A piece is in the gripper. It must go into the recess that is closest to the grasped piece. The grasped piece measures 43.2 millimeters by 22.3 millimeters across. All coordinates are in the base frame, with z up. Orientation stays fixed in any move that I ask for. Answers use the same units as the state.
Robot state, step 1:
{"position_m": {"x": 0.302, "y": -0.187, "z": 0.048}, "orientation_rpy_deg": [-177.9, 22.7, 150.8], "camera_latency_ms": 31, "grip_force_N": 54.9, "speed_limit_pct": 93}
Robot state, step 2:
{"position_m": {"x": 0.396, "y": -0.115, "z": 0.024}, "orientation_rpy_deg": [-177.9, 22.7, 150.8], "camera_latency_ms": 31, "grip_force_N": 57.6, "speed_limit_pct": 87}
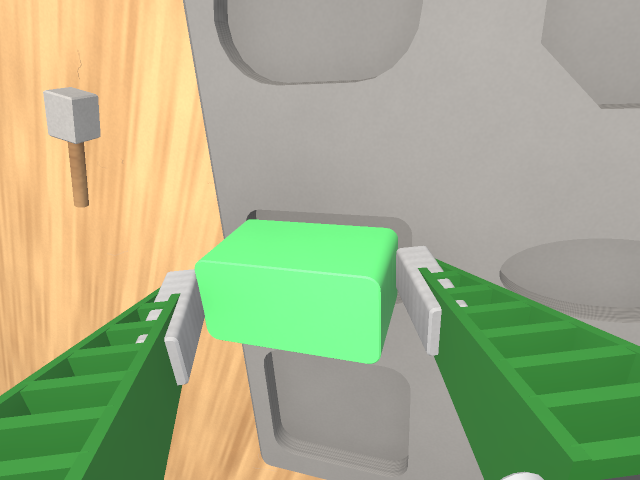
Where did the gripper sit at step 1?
{"x": 0.302, "y": -0.187, "z": 0.048}

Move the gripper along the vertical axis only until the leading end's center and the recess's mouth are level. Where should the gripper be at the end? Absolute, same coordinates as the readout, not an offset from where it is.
{"x": 0.396, "y": -0.115, "z": 0.021}
